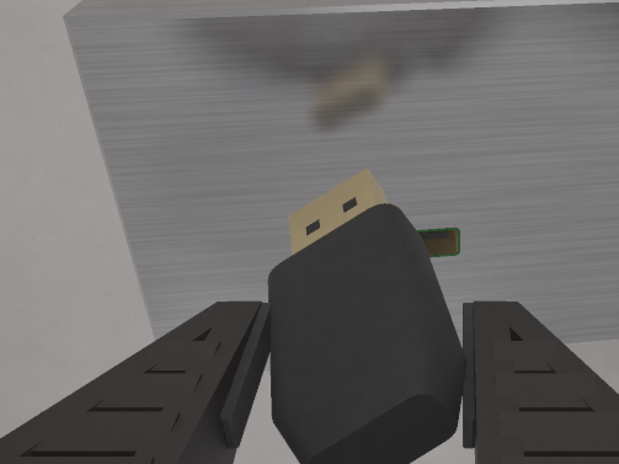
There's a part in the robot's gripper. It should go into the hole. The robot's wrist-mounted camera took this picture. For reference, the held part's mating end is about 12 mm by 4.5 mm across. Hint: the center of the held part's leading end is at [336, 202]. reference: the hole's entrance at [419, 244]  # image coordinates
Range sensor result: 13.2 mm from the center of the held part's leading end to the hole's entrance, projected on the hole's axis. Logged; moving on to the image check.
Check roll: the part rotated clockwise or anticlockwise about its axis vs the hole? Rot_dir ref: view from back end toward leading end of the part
Anticlockwise

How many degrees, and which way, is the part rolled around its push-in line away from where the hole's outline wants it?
28° counterclockwise.

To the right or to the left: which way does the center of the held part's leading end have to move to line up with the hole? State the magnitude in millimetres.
12.0 mm right

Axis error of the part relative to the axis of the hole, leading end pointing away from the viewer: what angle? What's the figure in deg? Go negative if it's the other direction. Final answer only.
1

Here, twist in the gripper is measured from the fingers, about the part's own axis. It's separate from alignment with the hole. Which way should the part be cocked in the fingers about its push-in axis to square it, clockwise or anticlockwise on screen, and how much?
clockwise, 28°

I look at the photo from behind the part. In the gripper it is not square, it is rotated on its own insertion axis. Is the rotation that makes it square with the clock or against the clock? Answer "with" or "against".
with

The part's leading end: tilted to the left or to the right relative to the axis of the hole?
Left

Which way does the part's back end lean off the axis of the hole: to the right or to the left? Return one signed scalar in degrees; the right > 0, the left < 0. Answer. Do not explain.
9

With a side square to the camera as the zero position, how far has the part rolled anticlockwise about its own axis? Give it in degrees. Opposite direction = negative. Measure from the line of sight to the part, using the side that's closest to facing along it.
24

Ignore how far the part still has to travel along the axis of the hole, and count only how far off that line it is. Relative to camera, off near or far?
Near

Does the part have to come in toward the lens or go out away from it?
out

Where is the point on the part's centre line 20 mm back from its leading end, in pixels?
[356, 307]

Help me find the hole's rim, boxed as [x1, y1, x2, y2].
[380, 229, 457, 258]

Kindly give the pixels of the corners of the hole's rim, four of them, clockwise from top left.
[380, 234], [457, 229], [457, 253], [382, 258]

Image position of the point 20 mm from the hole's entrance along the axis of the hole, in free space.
[428, 336]

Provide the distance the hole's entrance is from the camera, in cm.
11.2 cm

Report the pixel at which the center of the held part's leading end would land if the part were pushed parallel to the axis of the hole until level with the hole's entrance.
[341, 151]
